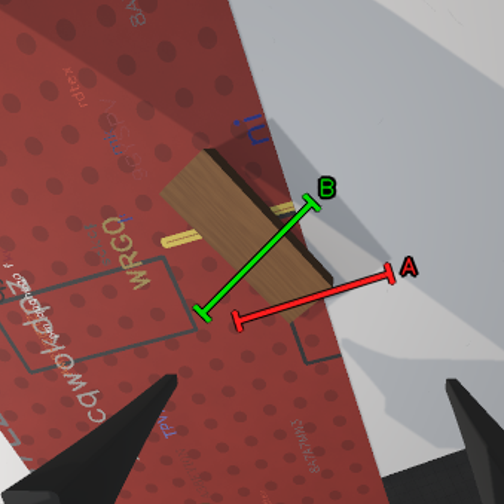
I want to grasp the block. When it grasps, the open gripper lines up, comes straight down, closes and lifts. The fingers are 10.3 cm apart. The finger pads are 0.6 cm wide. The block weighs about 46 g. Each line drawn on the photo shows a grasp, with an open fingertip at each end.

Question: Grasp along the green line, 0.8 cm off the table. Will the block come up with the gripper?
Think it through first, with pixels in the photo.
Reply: Open fingertips: [202, 313] and [311, 202]
Way in: clear.
The fingers overlap it by 1.2 cm from their tips.
Width at the pads: 3.7 cm
Once gripped, the pads press on it about 5° from head-on.
Weight: about 46 g
Center of mass: [253, 239], 1.0 cm horizontally from the middle of where it's gripped
The pads can hold that.
Answer: Yes
